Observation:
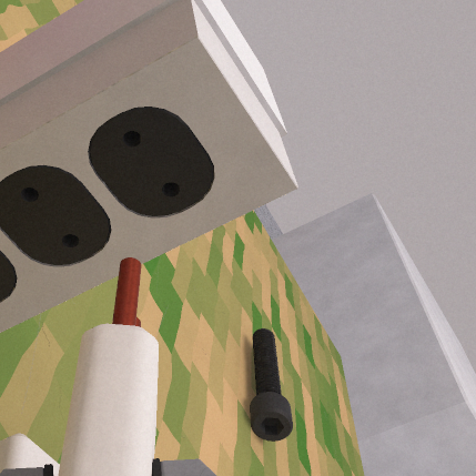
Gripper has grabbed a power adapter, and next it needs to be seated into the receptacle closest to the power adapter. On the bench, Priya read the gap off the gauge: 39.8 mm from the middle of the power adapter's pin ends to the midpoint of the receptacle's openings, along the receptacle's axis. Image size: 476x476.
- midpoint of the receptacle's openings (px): (151, 164)
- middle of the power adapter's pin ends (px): (131, 292)
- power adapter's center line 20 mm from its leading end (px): (121, 380)
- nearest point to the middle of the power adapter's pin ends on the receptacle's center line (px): (155, 274)
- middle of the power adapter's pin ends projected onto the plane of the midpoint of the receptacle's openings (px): (132, 180)
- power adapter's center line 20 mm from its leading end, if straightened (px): (130, 372)
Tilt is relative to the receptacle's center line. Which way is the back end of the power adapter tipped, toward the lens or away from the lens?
Away from the lens
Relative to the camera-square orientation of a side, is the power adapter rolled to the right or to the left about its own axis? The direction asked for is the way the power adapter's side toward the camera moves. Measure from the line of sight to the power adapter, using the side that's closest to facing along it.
left
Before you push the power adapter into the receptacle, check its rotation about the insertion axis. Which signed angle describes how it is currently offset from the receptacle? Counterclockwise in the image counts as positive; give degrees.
-33°
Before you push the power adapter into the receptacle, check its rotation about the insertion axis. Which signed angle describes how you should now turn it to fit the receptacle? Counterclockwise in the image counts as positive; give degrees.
+33°
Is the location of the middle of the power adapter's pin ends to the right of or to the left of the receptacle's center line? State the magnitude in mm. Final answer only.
5.3 mm left
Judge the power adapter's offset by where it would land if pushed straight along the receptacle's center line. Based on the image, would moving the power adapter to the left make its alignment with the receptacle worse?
Yes
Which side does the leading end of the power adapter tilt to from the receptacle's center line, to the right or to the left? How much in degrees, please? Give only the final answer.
5 deg right
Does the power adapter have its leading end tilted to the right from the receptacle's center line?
yes
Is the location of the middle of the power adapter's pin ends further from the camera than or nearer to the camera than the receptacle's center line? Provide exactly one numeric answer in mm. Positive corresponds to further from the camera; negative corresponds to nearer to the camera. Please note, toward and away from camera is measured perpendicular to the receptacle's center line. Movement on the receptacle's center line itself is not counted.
4.9
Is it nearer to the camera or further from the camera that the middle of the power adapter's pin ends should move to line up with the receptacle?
nearer
